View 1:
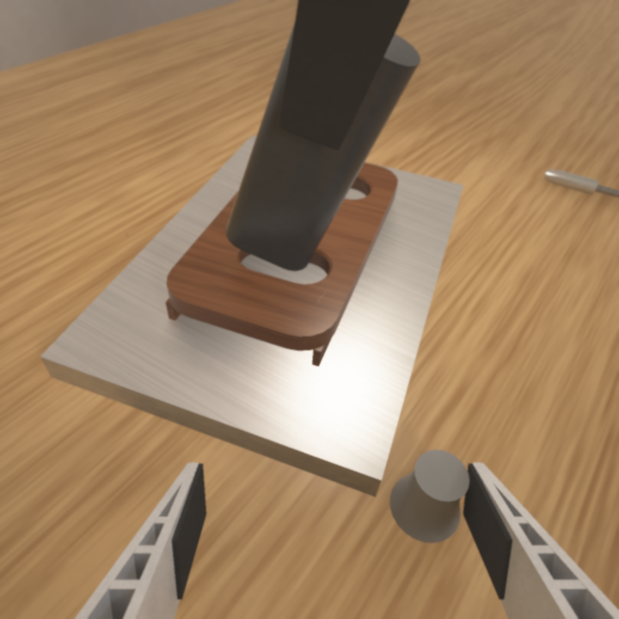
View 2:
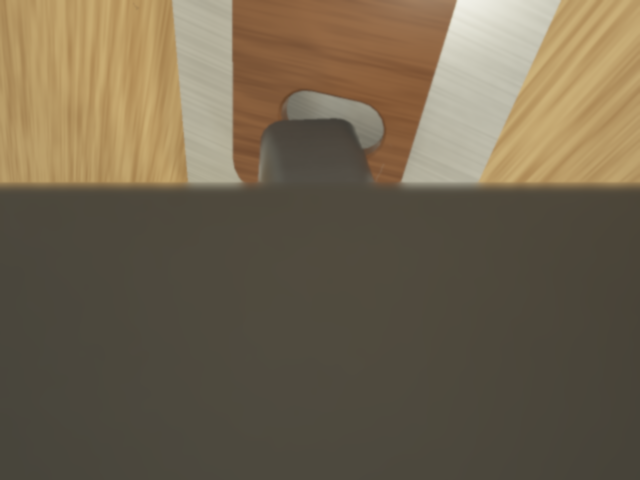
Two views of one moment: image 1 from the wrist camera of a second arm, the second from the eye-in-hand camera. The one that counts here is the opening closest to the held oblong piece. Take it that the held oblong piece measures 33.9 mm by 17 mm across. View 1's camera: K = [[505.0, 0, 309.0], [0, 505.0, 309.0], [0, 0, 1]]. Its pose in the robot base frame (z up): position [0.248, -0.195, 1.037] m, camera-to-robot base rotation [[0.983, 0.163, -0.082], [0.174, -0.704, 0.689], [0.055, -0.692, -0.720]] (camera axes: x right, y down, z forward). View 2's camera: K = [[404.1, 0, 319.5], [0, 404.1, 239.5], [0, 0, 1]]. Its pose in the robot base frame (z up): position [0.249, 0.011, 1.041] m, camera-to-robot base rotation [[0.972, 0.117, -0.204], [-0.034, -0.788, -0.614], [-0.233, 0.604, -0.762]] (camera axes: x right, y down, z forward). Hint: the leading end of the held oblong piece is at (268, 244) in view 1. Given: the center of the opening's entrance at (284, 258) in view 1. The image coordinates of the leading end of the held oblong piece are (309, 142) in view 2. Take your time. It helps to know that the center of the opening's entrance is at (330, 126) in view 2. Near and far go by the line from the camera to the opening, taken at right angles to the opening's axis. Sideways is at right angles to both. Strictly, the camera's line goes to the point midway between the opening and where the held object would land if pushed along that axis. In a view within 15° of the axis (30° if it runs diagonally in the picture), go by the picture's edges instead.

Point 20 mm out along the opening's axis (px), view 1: (285, 216)
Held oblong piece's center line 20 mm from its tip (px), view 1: (285, 206)
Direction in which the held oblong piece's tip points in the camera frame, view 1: [-0.35, 0.57, 0.75]
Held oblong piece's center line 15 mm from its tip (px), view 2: (313, 164)
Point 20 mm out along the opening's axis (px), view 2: (317, 151)
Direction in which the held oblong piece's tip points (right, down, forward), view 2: [-0.09, -0.65, 0.75]
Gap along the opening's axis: 8.2 mm
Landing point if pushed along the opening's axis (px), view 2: (315, 133)
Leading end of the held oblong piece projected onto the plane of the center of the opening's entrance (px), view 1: (268, 260)

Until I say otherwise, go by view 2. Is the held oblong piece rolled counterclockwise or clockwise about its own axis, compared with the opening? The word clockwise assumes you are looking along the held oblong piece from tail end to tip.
Counterclockwise

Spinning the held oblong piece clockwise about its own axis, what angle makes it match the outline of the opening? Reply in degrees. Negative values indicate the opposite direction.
8

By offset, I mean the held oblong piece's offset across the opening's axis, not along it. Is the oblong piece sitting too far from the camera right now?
Yes

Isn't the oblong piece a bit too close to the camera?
No

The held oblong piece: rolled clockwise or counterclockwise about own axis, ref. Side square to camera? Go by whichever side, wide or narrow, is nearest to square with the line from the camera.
Clockwise

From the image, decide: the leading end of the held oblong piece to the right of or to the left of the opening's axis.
Left

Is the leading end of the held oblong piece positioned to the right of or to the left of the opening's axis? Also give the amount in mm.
Left, 3.5 mm

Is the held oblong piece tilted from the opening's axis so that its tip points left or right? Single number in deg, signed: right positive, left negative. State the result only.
-17
